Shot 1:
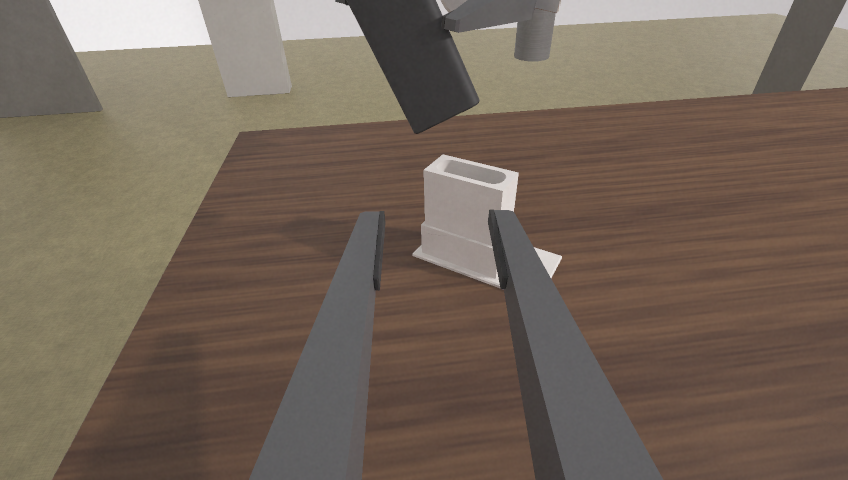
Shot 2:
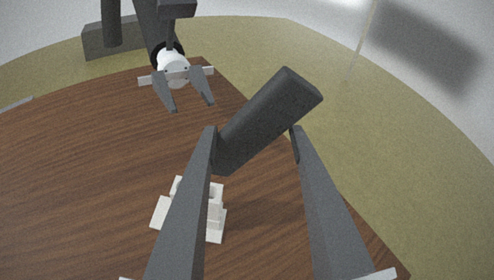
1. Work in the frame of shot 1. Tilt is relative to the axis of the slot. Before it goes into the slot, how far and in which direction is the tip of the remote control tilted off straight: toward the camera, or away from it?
13° toward the camera

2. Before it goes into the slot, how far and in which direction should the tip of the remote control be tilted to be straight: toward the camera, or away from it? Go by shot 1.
13° away from the camera

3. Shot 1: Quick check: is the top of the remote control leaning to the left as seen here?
Yes.

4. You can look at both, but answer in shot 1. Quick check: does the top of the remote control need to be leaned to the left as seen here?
No.

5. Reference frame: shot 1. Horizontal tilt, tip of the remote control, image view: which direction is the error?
Right

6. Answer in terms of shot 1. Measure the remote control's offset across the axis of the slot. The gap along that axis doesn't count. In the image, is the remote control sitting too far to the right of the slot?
No

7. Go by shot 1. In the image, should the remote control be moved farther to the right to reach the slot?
Yes

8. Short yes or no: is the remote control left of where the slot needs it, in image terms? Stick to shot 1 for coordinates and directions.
Yes
